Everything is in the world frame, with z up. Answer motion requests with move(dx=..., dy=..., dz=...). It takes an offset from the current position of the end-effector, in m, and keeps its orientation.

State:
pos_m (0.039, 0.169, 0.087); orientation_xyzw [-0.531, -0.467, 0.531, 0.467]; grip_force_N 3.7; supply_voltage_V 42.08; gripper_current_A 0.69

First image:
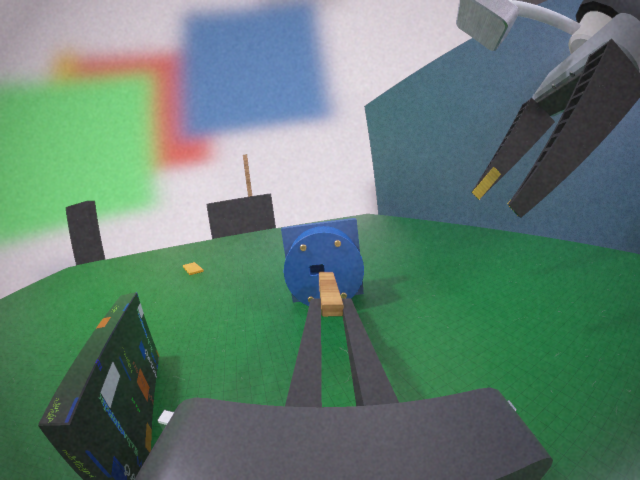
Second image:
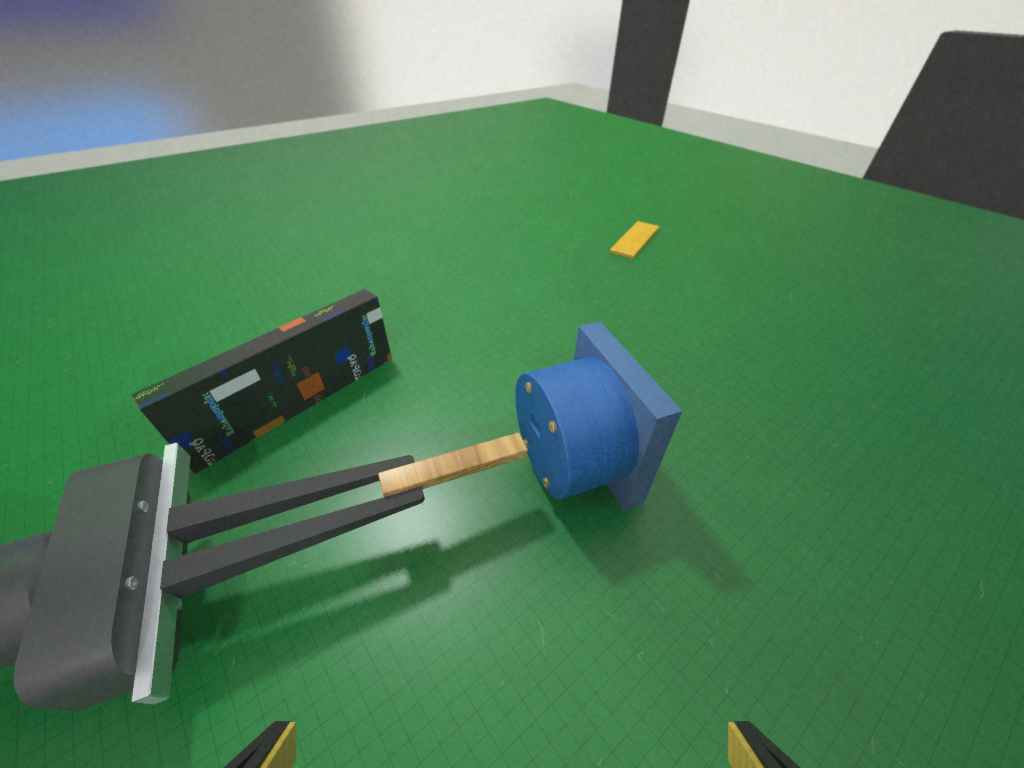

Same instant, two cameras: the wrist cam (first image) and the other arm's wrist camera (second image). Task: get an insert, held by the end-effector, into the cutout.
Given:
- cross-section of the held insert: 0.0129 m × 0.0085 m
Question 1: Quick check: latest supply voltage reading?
42.08 V
